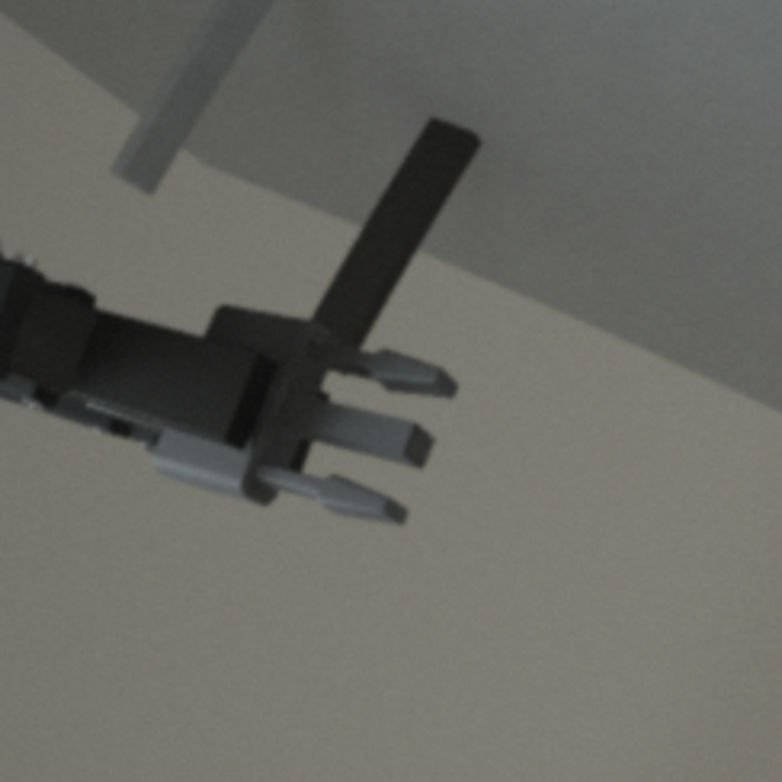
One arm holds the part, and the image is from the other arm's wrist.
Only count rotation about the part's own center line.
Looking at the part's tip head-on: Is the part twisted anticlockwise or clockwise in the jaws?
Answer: clockwise
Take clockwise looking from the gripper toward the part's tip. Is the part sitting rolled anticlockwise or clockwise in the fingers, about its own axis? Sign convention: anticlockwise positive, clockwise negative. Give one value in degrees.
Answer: 4
